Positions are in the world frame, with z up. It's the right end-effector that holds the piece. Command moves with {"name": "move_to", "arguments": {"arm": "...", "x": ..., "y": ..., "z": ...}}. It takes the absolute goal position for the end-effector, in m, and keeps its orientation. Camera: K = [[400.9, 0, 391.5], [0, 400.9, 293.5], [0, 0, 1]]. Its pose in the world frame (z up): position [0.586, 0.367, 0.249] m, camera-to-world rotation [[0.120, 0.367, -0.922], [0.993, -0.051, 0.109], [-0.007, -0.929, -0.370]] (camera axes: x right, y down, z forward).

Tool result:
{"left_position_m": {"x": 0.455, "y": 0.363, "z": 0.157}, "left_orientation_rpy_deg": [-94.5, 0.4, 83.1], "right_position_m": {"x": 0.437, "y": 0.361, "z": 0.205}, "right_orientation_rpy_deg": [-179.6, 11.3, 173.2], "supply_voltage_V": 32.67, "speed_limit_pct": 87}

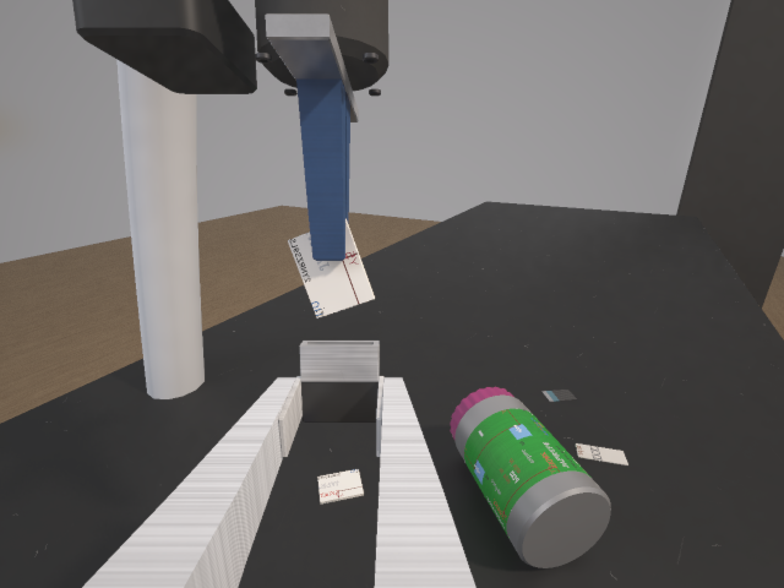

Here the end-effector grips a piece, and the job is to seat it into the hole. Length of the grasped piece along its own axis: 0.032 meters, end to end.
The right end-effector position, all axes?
{"x": 0.437, "y": 0.361, "z": 0.205}
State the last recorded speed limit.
87%
